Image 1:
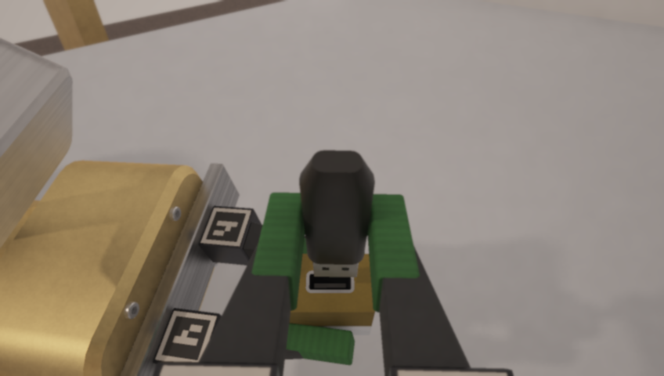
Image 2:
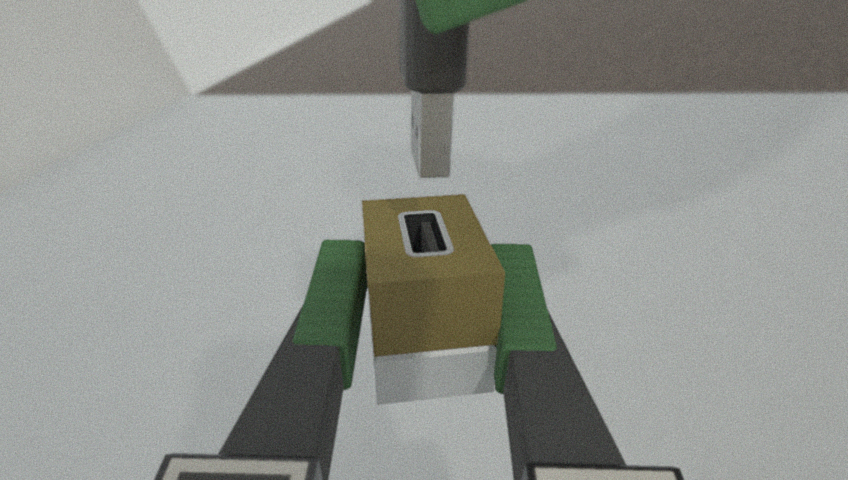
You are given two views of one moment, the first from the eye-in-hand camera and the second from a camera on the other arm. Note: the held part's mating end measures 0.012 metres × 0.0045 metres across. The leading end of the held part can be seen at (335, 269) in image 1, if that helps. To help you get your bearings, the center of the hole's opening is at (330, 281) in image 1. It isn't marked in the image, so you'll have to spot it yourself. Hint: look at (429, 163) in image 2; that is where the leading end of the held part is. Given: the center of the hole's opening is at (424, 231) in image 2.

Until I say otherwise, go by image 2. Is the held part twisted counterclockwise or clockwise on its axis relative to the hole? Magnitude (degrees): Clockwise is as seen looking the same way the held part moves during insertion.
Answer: 1° clockwise
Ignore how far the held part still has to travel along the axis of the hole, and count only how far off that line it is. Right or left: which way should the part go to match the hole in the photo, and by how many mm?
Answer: Left, 1 mm
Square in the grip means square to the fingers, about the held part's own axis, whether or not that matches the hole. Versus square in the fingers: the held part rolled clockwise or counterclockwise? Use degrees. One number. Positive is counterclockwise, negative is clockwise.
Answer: 0
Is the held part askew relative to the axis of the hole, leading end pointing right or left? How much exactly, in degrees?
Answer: 1° left
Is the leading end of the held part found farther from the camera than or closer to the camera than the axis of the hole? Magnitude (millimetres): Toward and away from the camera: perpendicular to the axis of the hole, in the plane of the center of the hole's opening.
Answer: 2 mm farther
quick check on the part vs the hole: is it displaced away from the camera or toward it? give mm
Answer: away from the camera, 2 mm
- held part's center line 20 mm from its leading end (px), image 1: (336, 236)
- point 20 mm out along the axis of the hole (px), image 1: (329, 251)
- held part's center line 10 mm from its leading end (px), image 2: (430, 96)
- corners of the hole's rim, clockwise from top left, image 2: (403, 214), (434, 212), (448, 251), (412, 254)
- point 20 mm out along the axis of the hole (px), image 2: (424, 105)
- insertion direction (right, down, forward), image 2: [0.00, 0.87, 0.50]
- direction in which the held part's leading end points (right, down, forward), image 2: [-0.02, 0.87, 0.49]
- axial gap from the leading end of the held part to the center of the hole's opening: 11 mm
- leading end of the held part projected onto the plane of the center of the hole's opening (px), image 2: (428, 226)
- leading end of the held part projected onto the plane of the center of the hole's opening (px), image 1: (335, 284)
